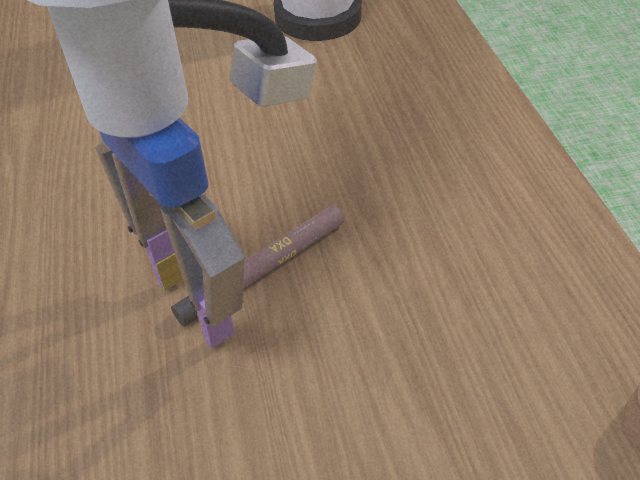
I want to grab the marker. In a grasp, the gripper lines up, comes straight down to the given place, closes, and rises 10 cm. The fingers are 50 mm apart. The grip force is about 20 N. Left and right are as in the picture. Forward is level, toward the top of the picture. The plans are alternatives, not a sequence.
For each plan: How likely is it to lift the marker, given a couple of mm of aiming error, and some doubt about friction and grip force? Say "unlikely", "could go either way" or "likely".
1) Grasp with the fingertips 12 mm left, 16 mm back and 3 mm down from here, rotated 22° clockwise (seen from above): could go either way
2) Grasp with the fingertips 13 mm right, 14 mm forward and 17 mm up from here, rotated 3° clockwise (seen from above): unlikely
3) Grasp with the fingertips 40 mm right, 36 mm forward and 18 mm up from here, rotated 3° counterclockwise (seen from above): unlikely
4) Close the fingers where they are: likely
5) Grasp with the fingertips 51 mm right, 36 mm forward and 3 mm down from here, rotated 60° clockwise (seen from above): unlikely
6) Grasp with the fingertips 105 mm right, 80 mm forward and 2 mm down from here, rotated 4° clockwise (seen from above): likely
